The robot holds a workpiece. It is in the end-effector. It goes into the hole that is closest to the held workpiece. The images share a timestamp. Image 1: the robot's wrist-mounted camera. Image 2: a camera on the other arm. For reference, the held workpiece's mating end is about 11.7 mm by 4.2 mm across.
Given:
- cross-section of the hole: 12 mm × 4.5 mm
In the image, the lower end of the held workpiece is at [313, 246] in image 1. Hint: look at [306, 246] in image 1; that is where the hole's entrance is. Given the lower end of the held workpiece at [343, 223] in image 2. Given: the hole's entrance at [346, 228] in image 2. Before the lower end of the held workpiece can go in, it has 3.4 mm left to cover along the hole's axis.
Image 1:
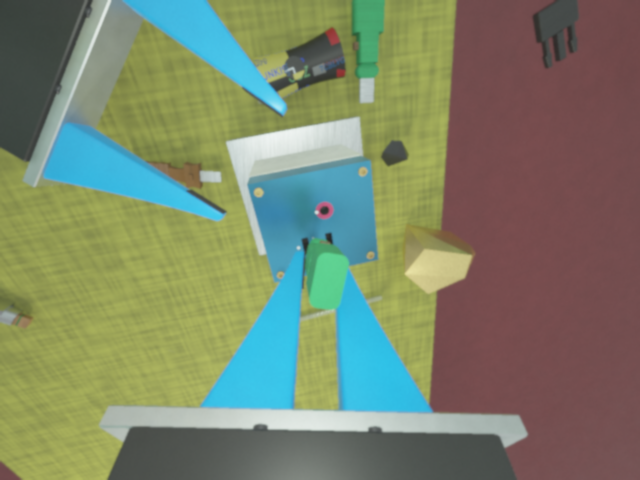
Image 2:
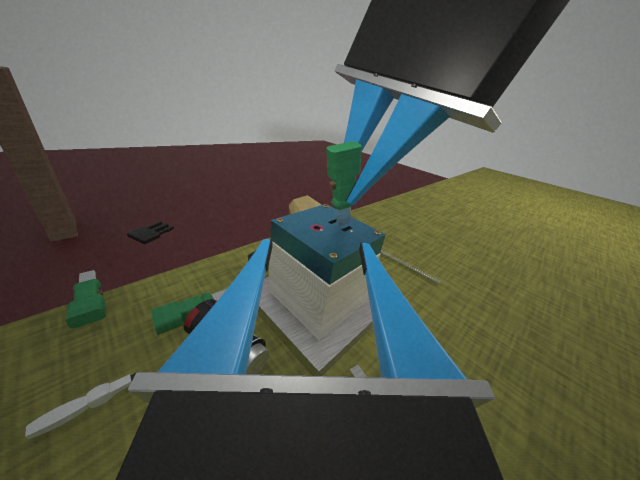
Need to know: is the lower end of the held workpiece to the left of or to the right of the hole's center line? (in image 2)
Left
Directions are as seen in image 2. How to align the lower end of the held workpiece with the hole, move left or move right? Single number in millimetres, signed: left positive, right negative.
-3.9
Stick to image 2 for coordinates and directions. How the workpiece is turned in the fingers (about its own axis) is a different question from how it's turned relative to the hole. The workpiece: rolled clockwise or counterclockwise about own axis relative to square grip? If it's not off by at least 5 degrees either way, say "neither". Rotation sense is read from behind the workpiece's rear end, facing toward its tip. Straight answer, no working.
Clockwise
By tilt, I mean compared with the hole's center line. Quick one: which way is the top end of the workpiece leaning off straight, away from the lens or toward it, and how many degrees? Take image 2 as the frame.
Toward the lens, 12°
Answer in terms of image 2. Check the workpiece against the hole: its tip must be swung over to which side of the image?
Left
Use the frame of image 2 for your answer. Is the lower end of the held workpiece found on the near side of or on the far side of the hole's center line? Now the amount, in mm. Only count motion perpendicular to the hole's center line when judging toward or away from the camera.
Far side, 2.5 mm
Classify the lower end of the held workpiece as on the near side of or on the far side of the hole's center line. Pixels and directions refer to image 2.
Far side
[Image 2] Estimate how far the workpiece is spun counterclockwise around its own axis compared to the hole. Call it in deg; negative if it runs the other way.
-22
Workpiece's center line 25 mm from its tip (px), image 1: [317, 256]
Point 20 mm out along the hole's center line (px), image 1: [309, 261]
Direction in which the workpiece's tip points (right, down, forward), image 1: [-0.11, -0.19, 0.98]
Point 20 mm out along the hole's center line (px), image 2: [351, 207]
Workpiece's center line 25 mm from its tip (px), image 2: [343, 198]
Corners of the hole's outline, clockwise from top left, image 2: [340, 229], [349, 225], [353, 227], [344, 231]
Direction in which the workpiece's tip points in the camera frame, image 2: [0.06, 0.77, 0.64]
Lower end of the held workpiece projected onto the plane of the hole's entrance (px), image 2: [342, 226]
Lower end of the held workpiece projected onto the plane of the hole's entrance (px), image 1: [313, 244]
